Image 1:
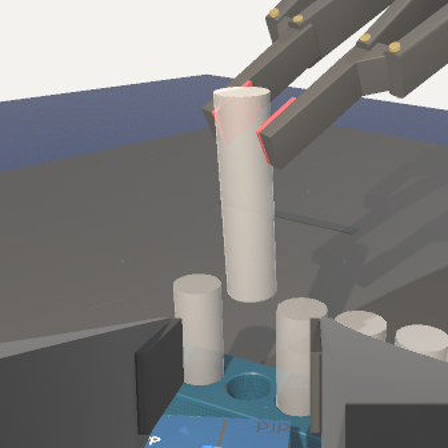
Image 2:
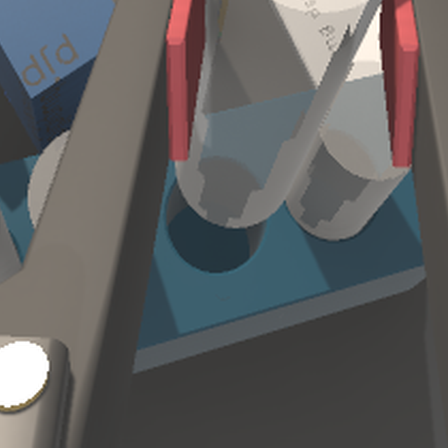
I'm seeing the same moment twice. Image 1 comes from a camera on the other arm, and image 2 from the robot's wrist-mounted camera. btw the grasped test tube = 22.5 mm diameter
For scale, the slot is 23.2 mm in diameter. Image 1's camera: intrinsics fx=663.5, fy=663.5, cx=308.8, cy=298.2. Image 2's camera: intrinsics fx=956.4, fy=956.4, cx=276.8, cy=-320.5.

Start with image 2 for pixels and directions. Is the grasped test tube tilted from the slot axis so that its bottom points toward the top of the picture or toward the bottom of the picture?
Down

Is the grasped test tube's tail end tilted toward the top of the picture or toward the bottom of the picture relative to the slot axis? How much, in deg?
Up, 2 degrees

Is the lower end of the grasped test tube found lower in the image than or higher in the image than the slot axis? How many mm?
Lower, 2.2 mm

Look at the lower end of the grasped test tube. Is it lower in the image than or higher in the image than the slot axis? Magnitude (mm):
Lower, 2.2 mm
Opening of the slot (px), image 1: [249, 385]
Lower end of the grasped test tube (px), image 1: [252, 292]
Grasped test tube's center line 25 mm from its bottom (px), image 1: [249, 242]
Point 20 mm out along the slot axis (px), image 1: [248, 350]
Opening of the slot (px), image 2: [217, 213]
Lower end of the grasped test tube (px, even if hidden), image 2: [234, 162]
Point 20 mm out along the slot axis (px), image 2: [224, 191]
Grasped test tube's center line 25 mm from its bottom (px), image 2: [250, 115]
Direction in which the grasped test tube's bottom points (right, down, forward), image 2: [-0.14, 0.68, 0.72]
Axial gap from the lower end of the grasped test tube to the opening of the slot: 50.5 mm
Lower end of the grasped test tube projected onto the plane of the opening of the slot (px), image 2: [214, 224]
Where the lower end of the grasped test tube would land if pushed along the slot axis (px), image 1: [253, 384]
